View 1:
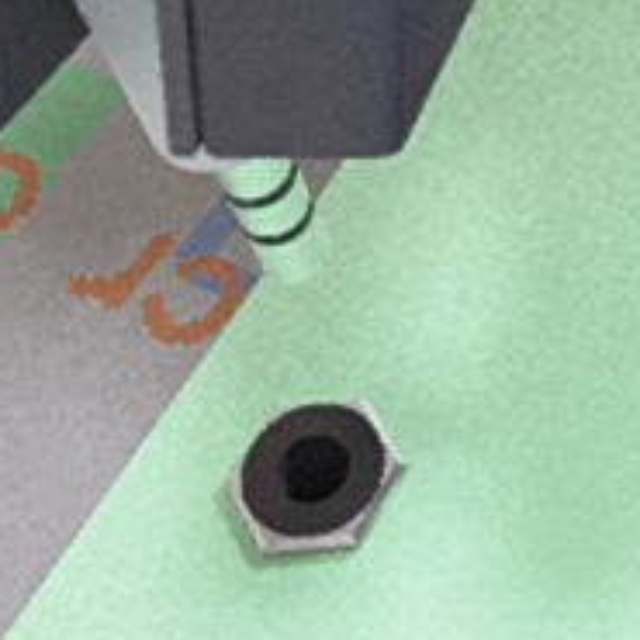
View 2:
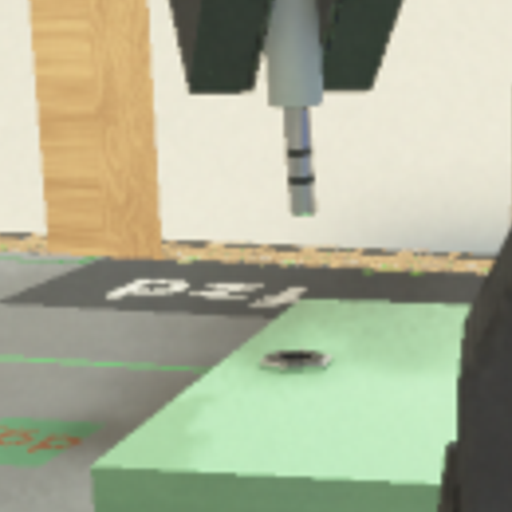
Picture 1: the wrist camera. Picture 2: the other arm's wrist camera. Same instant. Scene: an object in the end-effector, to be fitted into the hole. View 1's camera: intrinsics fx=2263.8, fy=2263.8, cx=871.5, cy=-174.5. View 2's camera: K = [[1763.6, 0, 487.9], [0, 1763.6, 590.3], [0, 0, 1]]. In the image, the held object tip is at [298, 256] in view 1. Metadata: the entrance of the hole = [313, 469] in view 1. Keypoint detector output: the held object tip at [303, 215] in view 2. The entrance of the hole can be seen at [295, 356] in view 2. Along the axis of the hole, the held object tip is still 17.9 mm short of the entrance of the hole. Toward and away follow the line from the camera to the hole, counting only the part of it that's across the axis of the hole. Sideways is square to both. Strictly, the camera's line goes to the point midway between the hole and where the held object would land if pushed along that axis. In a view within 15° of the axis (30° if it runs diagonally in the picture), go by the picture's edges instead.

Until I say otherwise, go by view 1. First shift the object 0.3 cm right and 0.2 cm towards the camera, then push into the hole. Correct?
No. That move goes the wrong way. Swing the object's upper end 3° right, pivoting on its leading end. Shift the object 0.3 cm left and 0.2 cm towards the camera. Then guide it straight in.
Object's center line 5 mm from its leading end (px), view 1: [273, 206]
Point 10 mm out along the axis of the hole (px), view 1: [277, 384]
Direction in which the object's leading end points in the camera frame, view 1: [0.04, 0.64, 0.77]
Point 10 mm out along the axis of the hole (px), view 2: [293, 281]
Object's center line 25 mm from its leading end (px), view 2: [289, 13]
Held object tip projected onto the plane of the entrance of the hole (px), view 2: [307, 351]
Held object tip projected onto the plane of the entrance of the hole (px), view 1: [359, 420]
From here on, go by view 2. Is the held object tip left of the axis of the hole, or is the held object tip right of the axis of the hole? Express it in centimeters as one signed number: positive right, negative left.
0.2
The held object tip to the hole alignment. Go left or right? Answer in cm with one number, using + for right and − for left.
-0.2
